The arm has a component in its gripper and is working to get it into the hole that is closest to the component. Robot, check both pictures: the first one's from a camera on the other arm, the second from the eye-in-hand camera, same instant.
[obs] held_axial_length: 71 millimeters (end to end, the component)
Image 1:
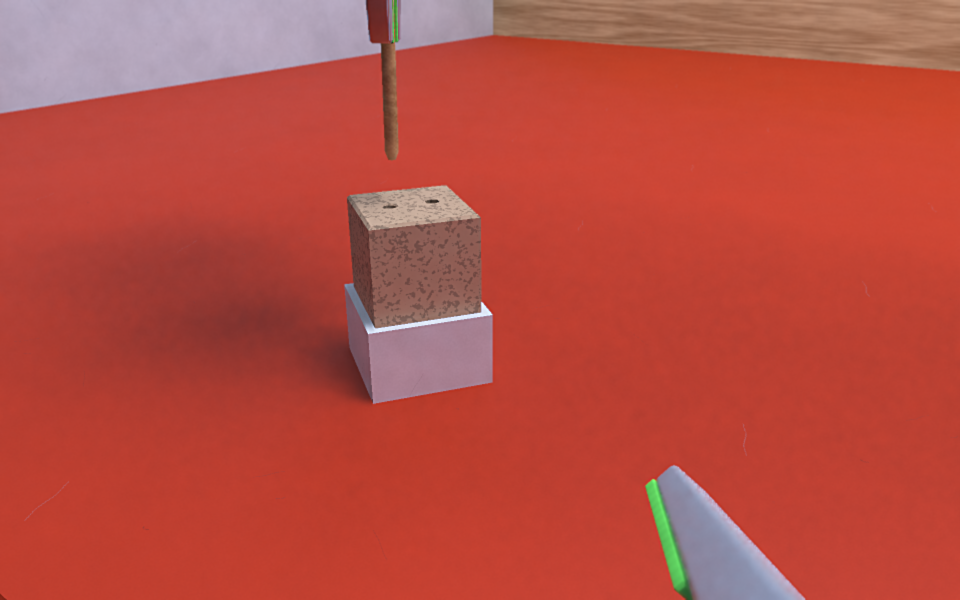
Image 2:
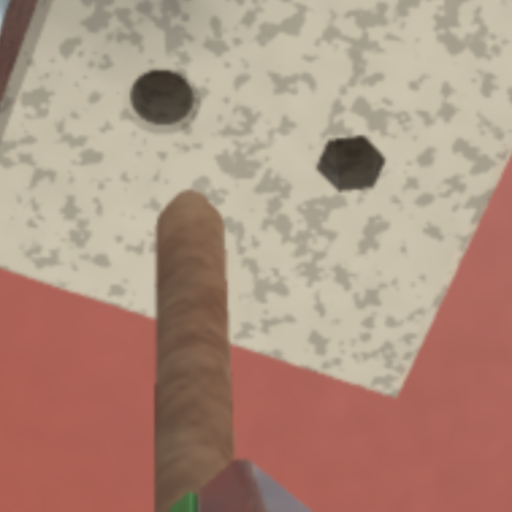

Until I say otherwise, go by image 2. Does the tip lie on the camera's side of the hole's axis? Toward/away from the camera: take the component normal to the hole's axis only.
yes
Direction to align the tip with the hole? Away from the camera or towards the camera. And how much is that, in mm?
away, 1.7 mm
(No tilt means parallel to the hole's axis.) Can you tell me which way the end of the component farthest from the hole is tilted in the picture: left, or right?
Right
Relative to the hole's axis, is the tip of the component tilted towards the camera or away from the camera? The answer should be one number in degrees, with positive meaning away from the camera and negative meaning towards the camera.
+3
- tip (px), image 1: (392, 159)
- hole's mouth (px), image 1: (389, 206)
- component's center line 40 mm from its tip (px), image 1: (388, 49)
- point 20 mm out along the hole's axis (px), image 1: (386, 154)
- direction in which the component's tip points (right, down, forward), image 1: [0.00, 0.94, 0.34]
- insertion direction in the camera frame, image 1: [0.01, 0.91, 0.41]
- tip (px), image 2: (189, 206)
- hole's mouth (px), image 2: (161, 101)
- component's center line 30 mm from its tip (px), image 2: (194, 450)
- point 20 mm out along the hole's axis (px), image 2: (147, 240)
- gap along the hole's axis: 17.3 mm
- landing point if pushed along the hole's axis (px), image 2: (198, 87)
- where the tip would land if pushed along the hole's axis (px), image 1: (394, 203)
